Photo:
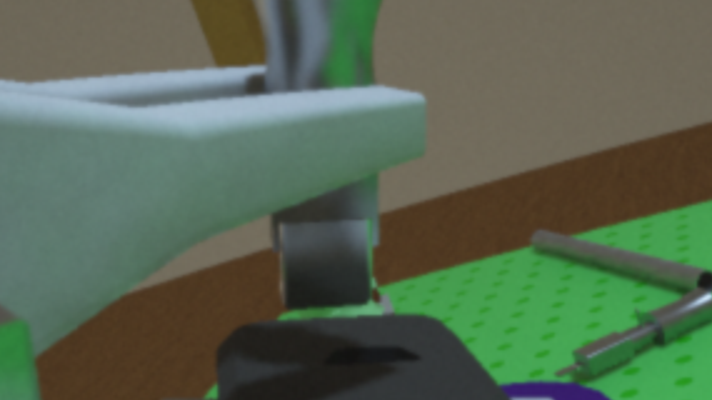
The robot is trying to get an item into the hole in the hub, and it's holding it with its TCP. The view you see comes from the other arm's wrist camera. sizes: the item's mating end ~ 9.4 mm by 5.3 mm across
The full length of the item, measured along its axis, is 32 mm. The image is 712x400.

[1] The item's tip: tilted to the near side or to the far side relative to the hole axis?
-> Far side

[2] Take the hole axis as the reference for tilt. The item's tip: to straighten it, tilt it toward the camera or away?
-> Toward, by 8°.

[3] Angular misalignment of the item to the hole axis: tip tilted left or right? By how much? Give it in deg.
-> 0 degrees

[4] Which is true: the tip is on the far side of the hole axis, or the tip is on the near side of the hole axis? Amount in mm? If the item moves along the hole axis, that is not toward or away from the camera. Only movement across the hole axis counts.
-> Near side, 0.3 mm
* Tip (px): (325, 299)
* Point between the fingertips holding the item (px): (343, 106)
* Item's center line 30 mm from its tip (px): (318, 9)
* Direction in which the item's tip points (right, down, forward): [0.01, 0.88, 0.48]
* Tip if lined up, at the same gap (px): (369, 297)
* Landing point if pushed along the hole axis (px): (326, 356)
